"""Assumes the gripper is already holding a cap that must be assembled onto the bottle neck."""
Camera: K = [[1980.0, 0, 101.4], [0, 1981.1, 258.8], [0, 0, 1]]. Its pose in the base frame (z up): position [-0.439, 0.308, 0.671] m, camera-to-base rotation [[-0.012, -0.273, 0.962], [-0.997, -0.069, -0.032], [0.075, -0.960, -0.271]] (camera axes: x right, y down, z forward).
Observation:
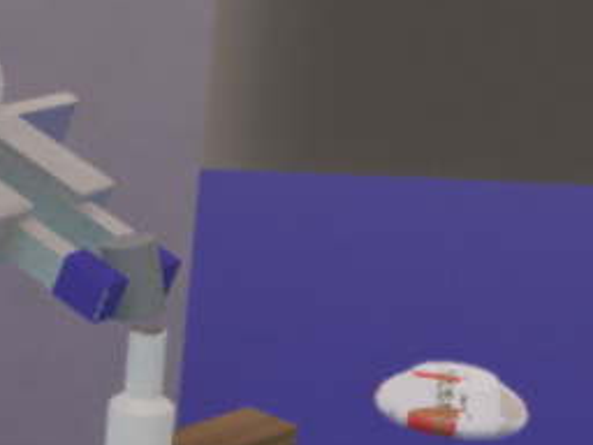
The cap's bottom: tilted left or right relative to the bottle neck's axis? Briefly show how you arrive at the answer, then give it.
Bottom at (137, 313)
20 mm back along its center line: (128, 245)
If it were straight, that would be at (143, 245)
The difference has a component of 14.8 px left
At about 3.57 px/mm, that's 14.8 / 3.57 = 4.1 mm
Its back end leans asin(4.1 / 20) = 12° that way, so its bottom points right
Final answer: Right
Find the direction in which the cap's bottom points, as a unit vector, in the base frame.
[-0.03, -0.21, -0.98]
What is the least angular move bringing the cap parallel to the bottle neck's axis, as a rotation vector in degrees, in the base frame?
[12, -2, 0]
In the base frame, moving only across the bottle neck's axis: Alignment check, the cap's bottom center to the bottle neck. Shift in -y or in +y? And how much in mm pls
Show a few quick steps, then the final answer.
Move right ≈ 3.3 mm, along [-0.06, -1.00, 0.00]
Move away from the camera ≈ -3.8 mm, along [1.00, -0.06, 0.00]
y: 3.3 × -1.0 + -3.8 × -0.06 = -3.1 mm
Final answer: 3.1 mm -y
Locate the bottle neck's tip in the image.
(148, 329)
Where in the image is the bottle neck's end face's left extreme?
(129, 328)
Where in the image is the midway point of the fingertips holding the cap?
(138, 291)
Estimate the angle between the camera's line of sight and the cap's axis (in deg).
74
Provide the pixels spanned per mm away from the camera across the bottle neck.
1.1
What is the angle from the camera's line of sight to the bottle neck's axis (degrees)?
72
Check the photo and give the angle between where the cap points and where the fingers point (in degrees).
60
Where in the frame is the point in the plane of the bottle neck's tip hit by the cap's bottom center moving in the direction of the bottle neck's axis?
(136, 324)
